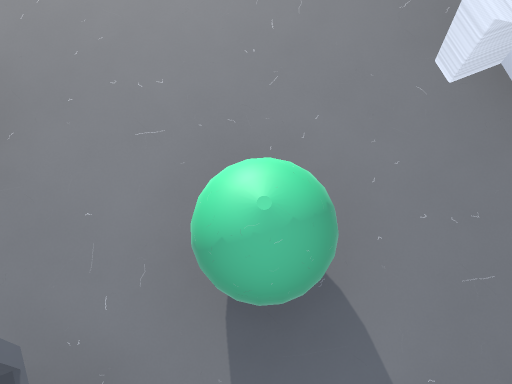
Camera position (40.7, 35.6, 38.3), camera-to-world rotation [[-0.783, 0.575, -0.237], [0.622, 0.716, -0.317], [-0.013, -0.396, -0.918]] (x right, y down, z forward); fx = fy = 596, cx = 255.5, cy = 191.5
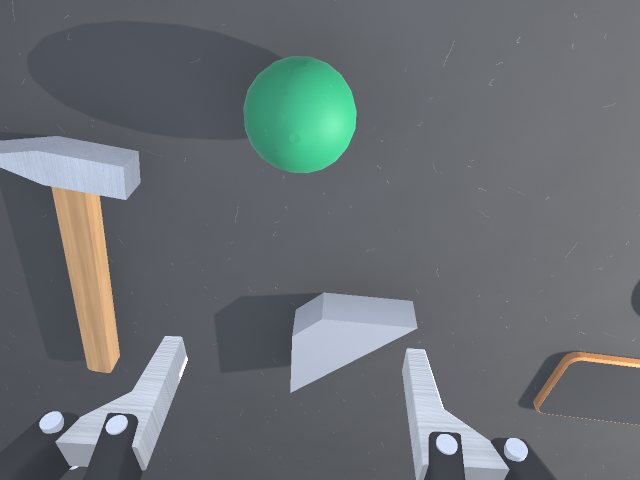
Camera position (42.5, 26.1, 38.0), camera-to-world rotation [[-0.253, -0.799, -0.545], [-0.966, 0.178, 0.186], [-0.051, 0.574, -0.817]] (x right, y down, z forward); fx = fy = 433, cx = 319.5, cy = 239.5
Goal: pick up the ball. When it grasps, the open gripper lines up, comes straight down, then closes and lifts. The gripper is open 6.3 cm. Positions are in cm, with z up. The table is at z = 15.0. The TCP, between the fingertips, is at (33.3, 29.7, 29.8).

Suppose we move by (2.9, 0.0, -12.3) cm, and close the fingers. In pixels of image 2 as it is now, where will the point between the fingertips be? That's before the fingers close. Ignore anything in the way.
(301, 114)

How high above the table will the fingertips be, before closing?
2.5 cm

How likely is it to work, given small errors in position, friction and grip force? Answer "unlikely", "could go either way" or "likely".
likely
